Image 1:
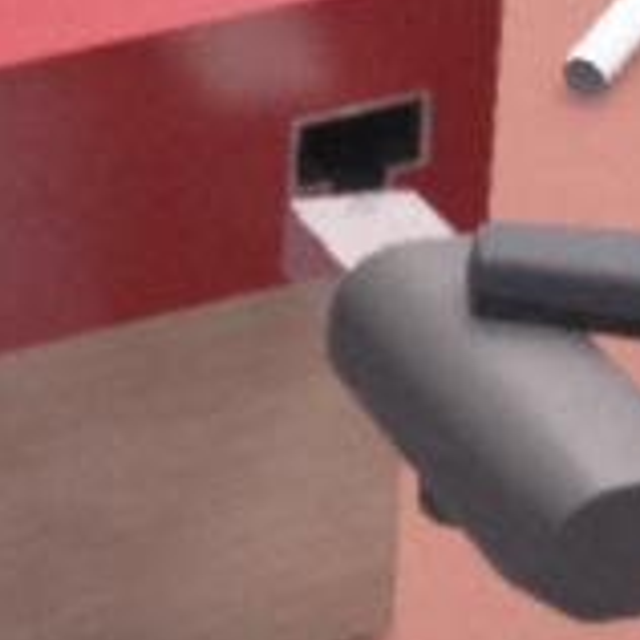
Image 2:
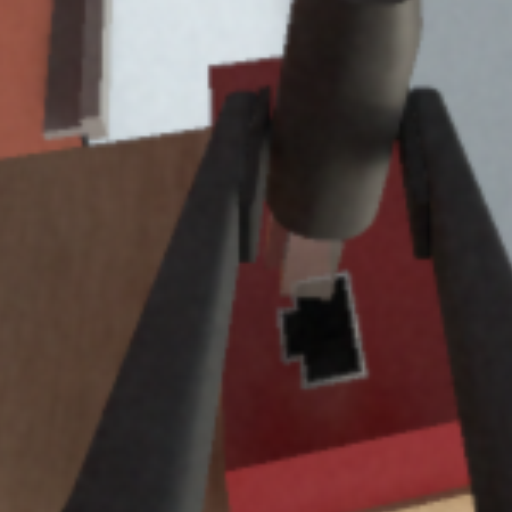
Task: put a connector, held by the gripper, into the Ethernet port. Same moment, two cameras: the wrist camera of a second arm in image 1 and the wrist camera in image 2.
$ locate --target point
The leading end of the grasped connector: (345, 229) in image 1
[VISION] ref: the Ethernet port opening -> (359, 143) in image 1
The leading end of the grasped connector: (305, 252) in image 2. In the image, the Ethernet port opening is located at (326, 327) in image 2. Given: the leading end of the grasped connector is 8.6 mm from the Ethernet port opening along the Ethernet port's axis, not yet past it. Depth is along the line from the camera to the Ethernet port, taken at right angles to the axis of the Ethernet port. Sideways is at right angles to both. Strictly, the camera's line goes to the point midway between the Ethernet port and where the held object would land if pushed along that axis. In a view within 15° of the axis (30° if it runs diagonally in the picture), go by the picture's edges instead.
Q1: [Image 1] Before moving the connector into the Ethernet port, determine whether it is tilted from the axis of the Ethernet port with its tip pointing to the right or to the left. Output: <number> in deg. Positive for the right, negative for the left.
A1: -4
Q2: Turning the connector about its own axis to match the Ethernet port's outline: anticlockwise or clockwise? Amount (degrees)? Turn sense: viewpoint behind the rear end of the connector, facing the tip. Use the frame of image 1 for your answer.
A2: Anticlockwise, 9°
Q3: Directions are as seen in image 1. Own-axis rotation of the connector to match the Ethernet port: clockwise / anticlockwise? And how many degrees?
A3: Anticlockwise, 9°
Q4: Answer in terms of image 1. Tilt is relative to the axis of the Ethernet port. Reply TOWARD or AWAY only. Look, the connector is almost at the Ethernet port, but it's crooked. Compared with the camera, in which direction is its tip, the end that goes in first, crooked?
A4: AWAY
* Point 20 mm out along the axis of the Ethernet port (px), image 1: (458, 277)
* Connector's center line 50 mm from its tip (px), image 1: (632, 548)
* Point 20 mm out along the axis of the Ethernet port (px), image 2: (325, 233)
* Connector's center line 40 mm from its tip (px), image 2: (351, 31)
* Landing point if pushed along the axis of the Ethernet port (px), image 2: (307, 291)
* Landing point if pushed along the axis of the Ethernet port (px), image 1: (306, 173)
